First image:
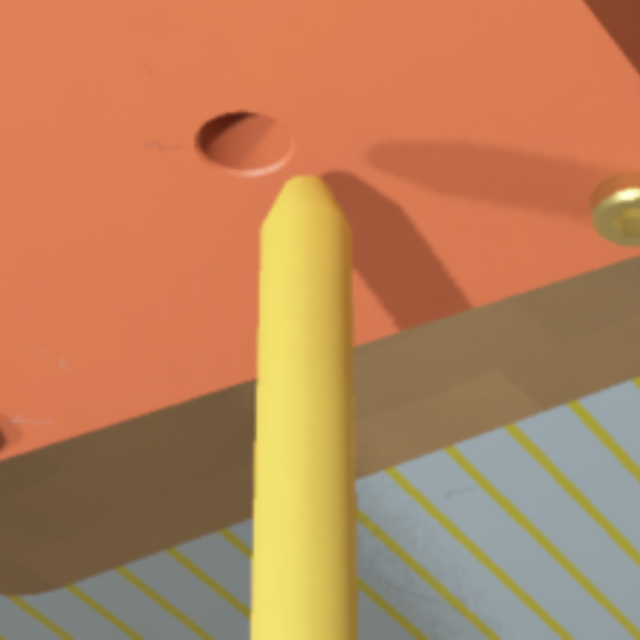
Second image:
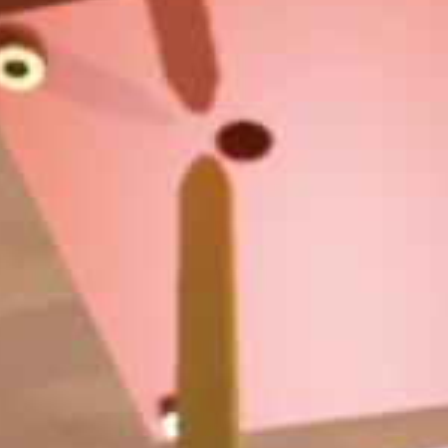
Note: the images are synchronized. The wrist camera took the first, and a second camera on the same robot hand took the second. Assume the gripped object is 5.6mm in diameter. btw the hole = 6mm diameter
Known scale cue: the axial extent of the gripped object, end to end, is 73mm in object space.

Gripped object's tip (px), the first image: (306, 190)
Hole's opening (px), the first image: (244, 144)
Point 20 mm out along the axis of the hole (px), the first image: (234, 415)
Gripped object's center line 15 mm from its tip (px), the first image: (305, 396)
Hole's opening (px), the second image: (243, 141)
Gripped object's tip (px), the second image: (206, 163)
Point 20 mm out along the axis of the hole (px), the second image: (249, 297)
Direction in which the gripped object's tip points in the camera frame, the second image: [0.05, -0.59, 0.81]
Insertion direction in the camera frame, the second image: [0.05, -0.59, 0.81]
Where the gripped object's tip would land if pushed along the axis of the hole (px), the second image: (205, 136)
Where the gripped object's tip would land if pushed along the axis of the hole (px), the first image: (307, 141)

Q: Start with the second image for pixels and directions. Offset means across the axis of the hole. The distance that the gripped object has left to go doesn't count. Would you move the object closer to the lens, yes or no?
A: No

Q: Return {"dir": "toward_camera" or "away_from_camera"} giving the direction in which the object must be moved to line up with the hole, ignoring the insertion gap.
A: {"dir": "away_from_camera"}
